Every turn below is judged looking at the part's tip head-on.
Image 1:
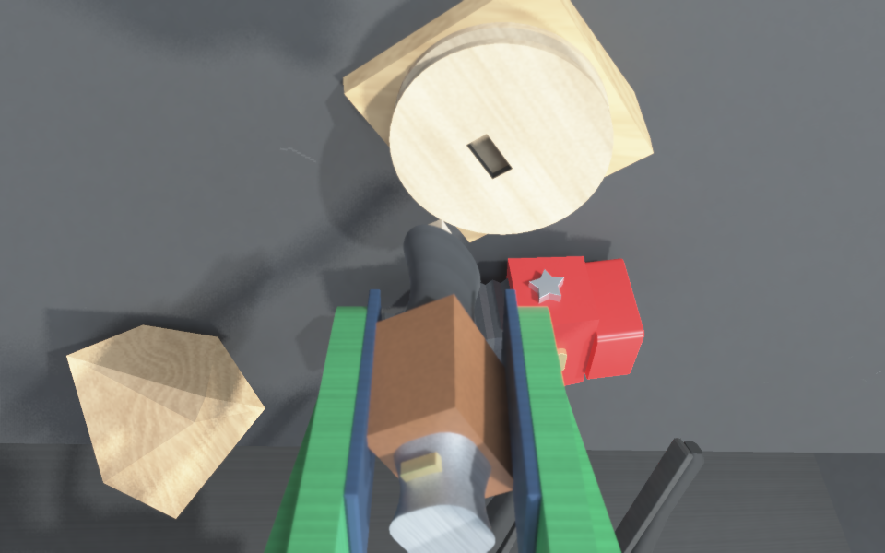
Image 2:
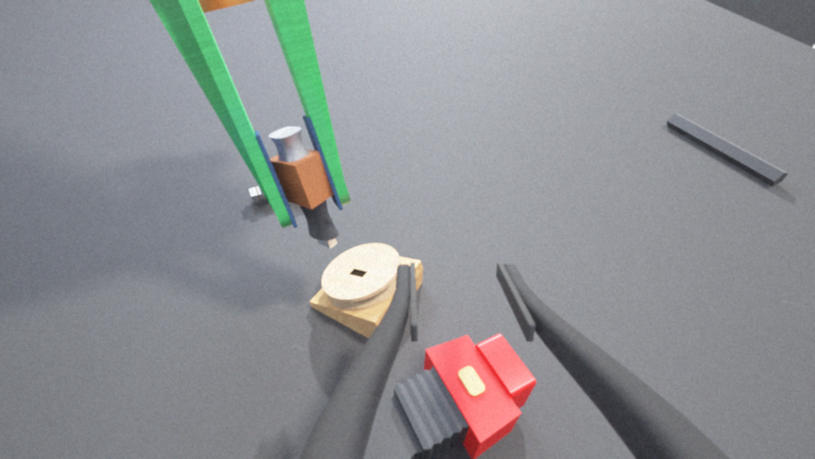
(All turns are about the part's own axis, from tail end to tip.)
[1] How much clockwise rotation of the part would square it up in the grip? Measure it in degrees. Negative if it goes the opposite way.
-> -27.2
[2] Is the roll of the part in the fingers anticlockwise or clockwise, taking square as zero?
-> Clockwise
